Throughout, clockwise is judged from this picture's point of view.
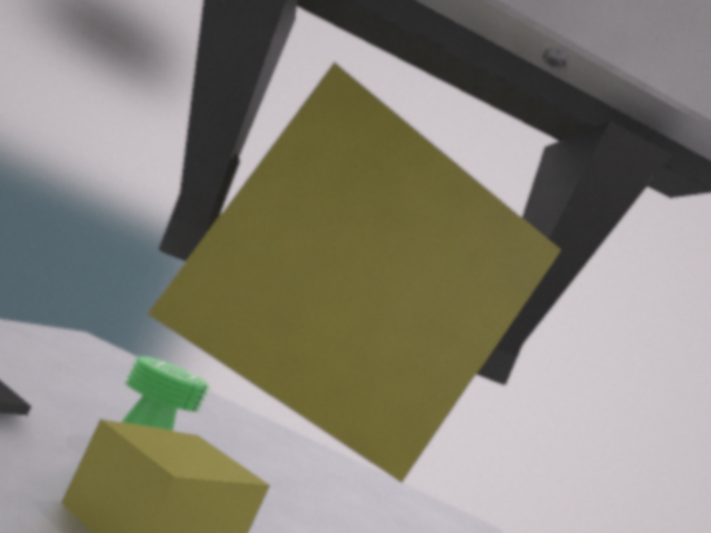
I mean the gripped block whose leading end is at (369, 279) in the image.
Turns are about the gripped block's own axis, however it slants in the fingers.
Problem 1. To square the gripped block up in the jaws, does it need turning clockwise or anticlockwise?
Anticlockwise

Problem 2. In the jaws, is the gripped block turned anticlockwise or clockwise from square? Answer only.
Clockwise
